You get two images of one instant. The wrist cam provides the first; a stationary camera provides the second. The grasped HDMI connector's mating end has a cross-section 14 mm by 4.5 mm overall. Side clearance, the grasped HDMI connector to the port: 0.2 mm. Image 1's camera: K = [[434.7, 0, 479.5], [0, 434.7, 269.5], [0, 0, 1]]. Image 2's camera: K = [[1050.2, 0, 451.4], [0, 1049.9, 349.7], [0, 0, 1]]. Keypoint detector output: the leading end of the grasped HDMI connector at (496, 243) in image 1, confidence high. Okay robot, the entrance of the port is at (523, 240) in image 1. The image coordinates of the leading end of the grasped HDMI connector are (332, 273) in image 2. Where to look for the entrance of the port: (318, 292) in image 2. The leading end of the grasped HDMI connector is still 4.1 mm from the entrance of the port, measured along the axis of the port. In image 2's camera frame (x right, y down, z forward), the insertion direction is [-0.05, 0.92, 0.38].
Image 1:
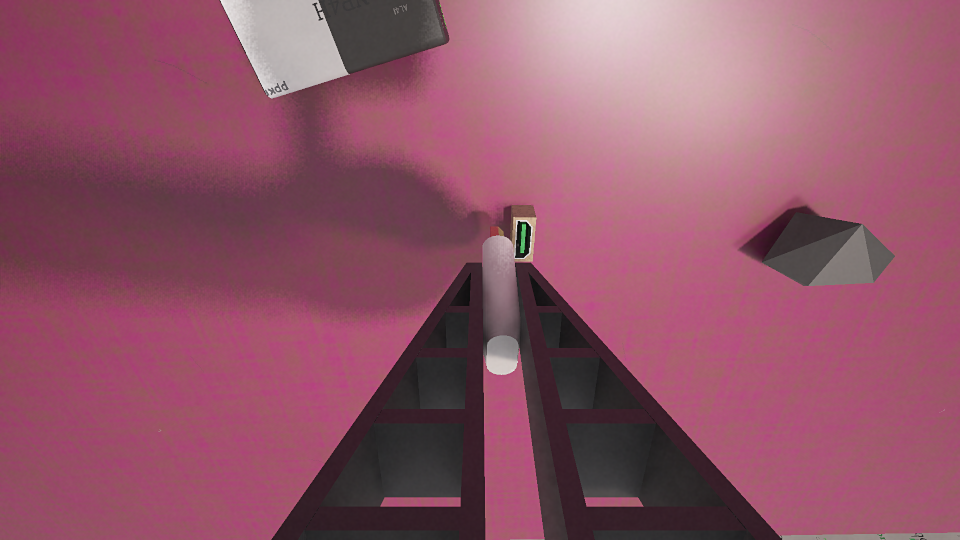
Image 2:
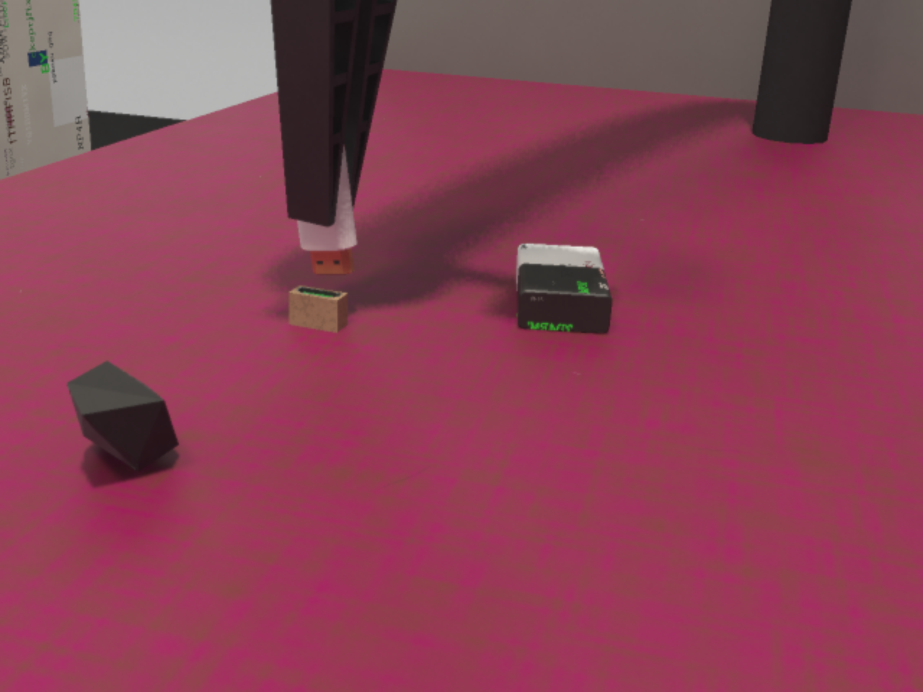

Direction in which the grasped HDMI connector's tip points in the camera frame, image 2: [0.09, 0.93, 0.34]

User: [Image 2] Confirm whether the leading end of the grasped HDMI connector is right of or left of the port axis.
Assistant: Right

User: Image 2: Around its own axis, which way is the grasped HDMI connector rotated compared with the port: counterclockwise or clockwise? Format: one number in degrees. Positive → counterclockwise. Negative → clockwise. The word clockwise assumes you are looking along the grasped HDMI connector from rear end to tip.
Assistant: 1
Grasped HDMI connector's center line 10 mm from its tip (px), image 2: (328, 243)

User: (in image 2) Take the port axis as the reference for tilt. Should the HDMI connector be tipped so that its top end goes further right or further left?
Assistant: right

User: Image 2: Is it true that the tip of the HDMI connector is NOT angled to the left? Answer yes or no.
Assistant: yes

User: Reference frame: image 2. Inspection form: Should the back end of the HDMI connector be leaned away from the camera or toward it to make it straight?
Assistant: The back end should be leaned 3° toward the camera.
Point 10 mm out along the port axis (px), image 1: (525, 253)
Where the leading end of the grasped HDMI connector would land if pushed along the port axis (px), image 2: (332, 284)
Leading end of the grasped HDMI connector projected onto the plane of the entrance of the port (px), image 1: (496, 237)

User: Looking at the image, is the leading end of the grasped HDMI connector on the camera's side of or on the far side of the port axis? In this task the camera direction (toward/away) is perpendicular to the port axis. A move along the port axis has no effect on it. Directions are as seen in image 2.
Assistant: Far side

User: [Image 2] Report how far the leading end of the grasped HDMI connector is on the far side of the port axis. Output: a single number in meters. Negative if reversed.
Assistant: 0.0084
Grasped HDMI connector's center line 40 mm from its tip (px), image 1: (500, 328)
